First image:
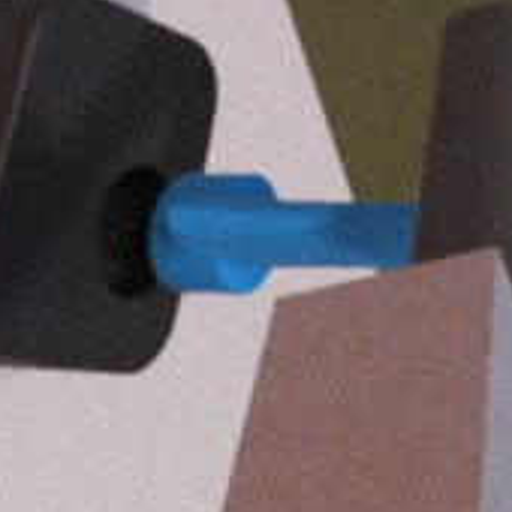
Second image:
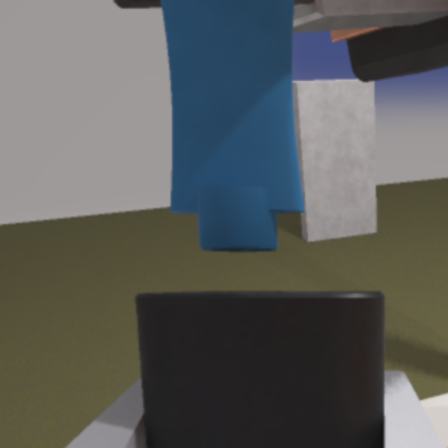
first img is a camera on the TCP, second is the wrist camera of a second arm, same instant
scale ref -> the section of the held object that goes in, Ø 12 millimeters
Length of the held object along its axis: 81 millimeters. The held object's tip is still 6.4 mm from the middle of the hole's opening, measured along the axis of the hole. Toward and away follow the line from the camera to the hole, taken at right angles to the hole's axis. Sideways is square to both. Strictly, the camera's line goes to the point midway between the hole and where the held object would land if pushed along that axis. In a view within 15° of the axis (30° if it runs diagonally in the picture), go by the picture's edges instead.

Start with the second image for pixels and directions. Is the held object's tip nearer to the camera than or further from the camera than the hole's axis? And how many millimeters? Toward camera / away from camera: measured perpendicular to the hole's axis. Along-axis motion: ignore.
0.0 mm
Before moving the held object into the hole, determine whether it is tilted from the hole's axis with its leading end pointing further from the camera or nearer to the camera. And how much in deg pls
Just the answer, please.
0°
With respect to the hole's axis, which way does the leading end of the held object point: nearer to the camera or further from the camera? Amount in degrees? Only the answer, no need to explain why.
0°
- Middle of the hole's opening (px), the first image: (136, 231)
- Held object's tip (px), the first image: (183, 231)
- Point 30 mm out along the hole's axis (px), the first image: (369, 234)
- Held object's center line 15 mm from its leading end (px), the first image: (299, 234)
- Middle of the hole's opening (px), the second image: (241, 291)
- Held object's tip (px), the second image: (239, 249)
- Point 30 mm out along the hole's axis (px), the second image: (232, 85)
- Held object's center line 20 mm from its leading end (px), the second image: (232, 112)
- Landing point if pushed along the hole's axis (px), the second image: (241, 291)
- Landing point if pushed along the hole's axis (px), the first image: (136, 231)
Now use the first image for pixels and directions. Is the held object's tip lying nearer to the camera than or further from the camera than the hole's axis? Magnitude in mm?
0.0 mm
